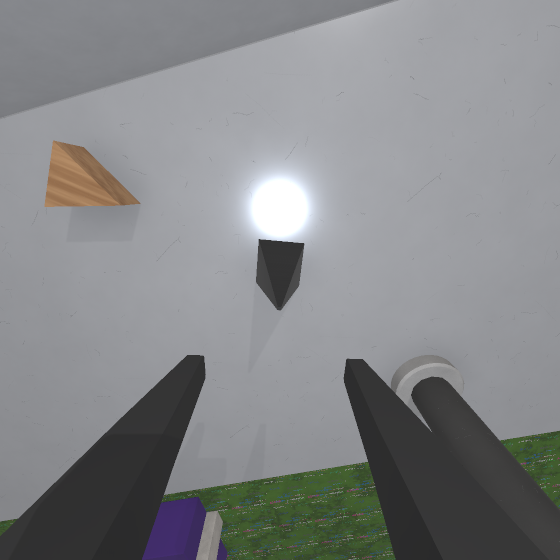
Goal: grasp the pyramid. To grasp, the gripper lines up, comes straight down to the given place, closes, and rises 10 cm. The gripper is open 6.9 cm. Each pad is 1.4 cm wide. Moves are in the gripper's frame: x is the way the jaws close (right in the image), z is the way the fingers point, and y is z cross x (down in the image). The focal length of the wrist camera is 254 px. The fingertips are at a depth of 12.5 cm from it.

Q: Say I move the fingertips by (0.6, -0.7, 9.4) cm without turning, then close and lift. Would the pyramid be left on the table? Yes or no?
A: No

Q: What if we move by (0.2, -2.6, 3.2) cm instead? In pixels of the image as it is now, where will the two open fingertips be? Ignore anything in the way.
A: (220, 292) and (339, 295)

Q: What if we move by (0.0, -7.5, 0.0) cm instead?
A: (191, 208) and (366, 213)

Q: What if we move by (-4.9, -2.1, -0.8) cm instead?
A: (82, 335) and (242, 339)

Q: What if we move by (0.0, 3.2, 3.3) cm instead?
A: (222, 373) and (327, 375)

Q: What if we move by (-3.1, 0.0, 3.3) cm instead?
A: (169, 329) and (281, 332)

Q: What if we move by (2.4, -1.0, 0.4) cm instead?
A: (254, 345) and (392, 348)

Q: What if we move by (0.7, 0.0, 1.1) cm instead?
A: (224, 352) and (353, 355)

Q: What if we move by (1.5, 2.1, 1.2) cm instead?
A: (240, 382) and (362, 385)
